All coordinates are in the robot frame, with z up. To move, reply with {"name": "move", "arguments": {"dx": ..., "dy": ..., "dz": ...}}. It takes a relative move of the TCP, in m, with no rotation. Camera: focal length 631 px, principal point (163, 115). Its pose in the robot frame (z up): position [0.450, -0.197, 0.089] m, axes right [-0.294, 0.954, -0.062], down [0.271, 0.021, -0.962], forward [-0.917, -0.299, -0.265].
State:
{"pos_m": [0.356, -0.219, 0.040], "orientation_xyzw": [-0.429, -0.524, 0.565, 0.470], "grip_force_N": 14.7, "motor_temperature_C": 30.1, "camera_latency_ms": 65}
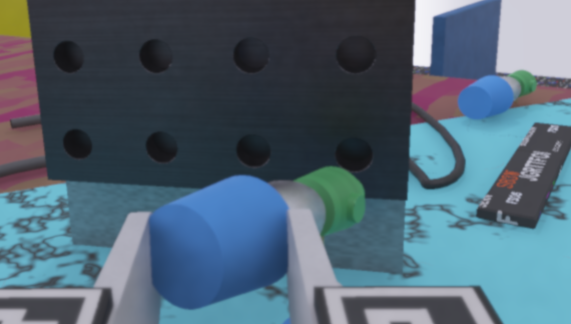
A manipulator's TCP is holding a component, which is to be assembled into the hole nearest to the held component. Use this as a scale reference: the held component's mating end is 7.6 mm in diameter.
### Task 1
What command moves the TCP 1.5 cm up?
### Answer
{"name": "move", "arguments": {"dx": 0.000, "dy": 0.000, "dz": 0.015}}

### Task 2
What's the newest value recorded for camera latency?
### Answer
65 ms

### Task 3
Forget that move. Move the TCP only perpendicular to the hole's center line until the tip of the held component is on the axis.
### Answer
{"name": "move", "arguments": {"dx": 0.000, "dy": 0.001, "dz": 0.002}}
